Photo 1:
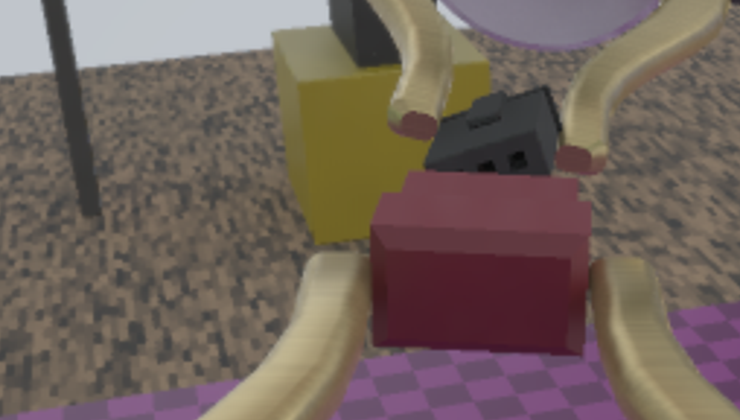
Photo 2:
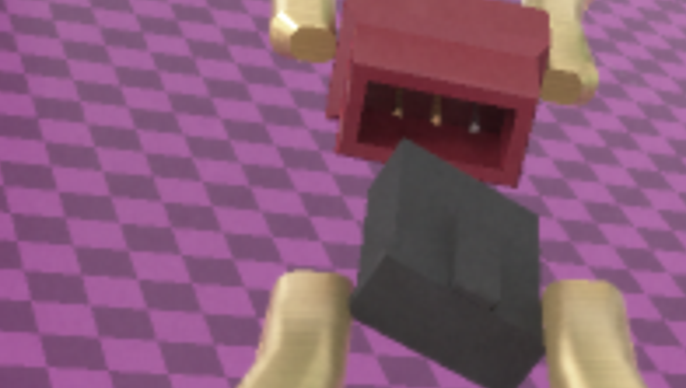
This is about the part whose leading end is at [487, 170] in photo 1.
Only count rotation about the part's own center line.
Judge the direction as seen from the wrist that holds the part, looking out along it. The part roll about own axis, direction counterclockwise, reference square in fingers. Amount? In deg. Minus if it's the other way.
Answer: -30.5
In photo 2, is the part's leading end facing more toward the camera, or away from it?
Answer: away
